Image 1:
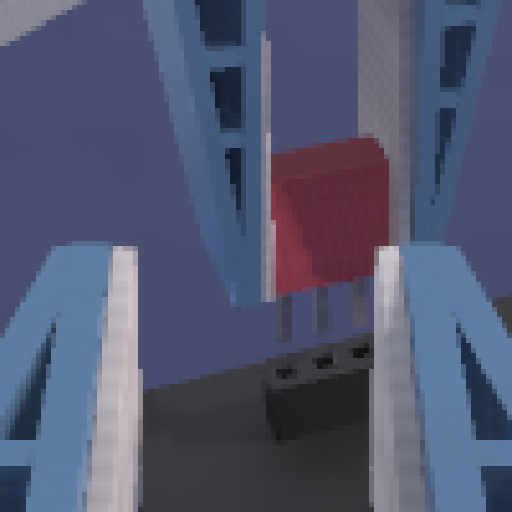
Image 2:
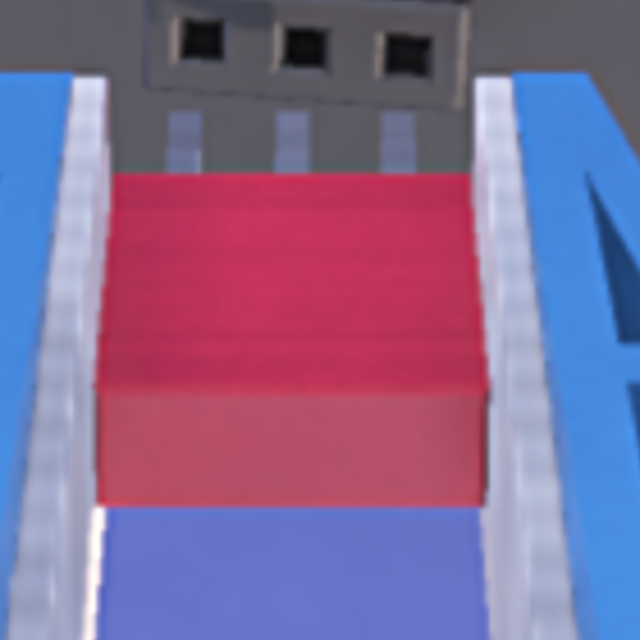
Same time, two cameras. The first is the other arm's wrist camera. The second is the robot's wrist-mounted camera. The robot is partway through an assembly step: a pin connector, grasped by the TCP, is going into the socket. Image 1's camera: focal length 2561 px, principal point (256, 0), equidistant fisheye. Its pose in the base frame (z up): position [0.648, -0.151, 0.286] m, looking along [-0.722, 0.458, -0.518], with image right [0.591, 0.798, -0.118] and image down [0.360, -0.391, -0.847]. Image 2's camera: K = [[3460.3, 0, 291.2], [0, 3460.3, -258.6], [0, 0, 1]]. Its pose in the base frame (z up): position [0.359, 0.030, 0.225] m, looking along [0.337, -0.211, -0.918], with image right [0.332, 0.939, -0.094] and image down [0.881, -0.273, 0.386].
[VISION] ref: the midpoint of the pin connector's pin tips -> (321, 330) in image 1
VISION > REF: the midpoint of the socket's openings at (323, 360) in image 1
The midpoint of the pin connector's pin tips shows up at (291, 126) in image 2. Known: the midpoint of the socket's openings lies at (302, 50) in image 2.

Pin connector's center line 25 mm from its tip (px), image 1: (319, 170)
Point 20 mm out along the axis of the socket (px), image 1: (307, 238)
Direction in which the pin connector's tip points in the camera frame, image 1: [0.03, 0.86, 0.50]
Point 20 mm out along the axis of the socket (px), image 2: (261, 262)
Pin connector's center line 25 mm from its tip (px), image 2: (291, 425)
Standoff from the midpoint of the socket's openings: 5.8 mm
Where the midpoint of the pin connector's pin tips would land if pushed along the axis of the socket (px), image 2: (302, 70)
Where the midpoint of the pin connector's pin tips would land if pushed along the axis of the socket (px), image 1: (326, 365)
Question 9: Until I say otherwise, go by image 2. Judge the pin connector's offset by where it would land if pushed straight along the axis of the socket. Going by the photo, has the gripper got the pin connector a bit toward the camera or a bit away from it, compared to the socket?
A bit away from the camera, 1.1 mm.
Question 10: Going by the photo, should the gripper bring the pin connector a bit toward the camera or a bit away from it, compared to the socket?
A bit toward the camera, 1.1 mm.
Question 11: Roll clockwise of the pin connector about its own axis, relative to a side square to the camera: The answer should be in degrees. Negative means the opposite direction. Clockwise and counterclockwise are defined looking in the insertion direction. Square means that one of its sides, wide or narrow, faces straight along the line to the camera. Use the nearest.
0
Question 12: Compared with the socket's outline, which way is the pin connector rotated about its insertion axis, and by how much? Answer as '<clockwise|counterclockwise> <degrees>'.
counterclockwise 2
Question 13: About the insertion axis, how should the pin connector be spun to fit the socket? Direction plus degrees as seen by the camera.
CW 2°
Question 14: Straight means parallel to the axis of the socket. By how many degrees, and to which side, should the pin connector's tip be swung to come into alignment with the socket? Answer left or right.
5 degrees, right
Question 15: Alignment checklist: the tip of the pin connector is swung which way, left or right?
left
